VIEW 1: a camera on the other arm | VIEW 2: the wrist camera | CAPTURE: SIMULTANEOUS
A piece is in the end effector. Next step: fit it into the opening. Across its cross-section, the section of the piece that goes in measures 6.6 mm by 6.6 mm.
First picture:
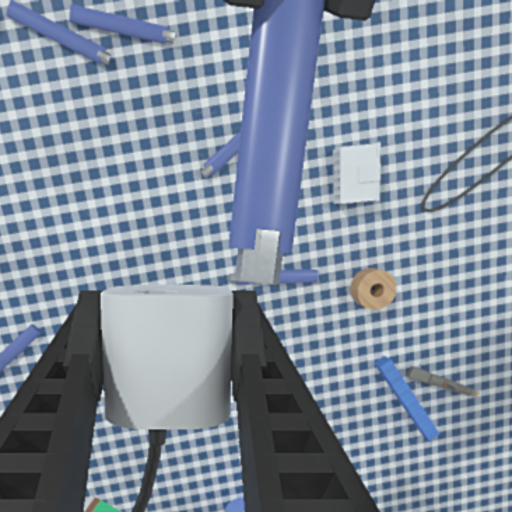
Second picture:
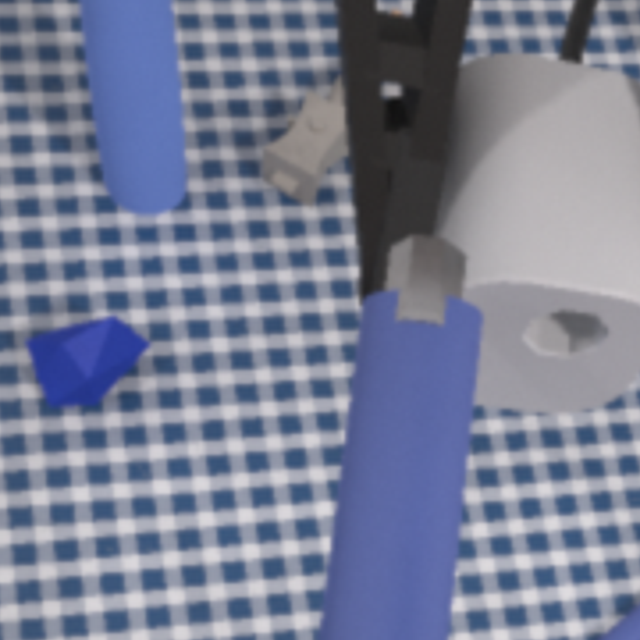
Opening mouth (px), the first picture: (155, 291)
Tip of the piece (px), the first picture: (256, 282)
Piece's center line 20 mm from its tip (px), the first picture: (272, 151)
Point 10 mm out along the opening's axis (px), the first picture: (155, 237)
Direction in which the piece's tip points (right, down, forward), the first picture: [-0.09, 0.98, 0.18]
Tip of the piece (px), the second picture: (428, 259)
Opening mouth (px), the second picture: (566, 334)
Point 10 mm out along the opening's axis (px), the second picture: (566, 426)
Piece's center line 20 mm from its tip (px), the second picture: (403, 470)
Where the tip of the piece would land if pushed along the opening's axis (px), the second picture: (429, 232)
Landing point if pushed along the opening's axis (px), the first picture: (256, 298)

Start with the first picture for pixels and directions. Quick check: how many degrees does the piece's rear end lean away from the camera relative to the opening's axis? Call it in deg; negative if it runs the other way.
0

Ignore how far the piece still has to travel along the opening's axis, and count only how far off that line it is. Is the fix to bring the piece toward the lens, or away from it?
Away from the lens, 11.6 mm.

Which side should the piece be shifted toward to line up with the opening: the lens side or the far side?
the far side

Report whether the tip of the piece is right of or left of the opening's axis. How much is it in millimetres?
17.5 mm right

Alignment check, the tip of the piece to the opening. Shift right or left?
Left

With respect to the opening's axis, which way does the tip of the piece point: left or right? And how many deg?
5° left

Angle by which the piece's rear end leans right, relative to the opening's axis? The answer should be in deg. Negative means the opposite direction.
5

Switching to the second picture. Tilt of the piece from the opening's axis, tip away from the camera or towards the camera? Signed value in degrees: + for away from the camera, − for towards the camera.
1
